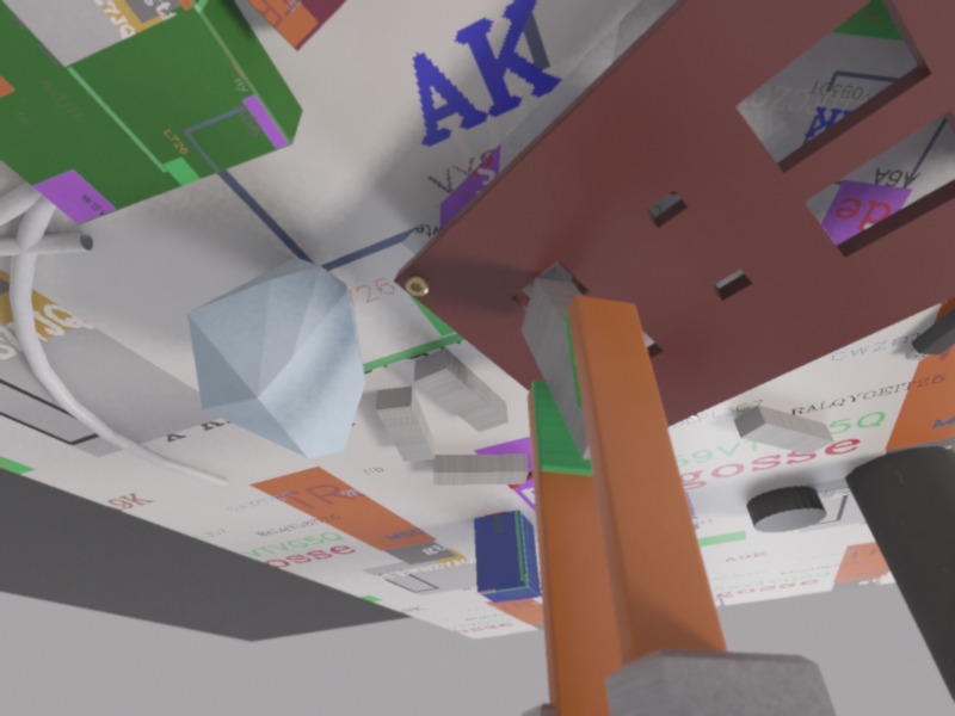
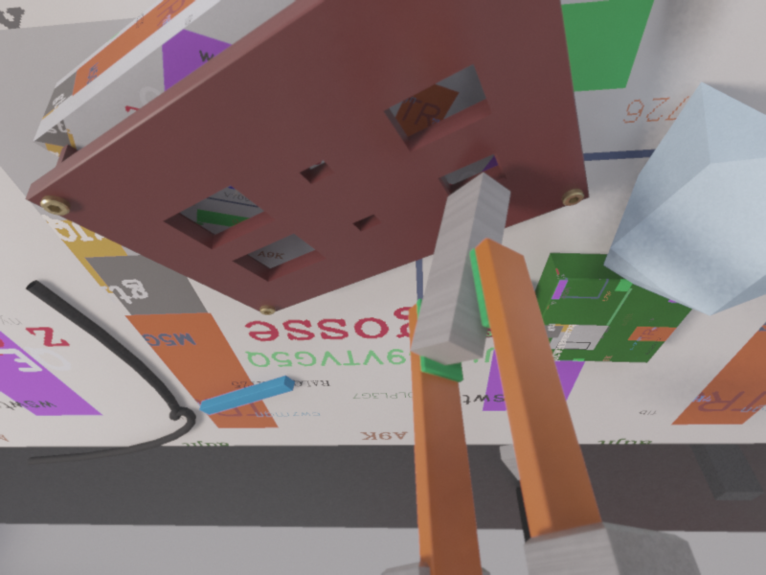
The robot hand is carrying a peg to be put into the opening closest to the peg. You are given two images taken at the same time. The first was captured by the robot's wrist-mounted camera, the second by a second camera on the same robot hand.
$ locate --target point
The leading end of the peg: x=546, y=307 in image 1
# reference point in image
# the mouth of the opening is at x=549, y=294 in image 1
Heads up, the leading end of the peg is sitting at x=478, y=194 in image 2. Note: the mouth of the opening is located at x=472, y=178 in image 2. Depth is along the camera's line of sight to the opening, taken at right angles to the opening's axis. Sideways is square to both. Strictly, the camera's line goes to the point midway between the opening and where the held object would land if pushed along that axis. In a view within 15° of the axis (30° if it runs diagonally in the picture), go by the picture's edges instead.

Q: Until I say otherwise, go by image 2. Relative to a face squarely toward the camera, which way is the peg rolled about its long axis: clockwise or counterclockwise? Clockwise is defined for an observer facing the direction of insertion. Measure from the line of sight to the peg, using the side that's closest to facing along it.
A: Clockwise
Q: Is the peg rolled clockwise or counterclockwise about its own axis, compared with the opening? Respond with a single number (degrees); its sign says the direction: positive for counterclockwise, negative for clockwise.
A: 31
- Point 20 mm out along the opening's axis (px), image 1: x=544, y=337
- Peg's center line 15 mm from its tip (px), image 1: x=562, y=333
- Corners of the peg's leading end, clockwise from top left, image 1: x=536, y=278, x=573, y=283, x=556, y=334, x=521, y=330
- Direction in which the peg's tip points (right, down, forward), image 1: [-0.17, -0.54, 0.83]
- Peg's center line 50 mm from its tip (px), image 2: x=447, y=343
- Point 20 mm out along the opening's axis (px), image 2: x=486, y=230
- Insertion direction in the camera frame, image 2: [-0.10, -0.87, 0.48]
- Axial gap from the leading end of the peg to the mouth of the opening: 6.4 mm
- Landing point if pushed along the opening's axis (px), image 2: x=473, y=178
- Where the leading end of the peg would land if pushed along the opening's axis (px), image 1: x=548, y=294
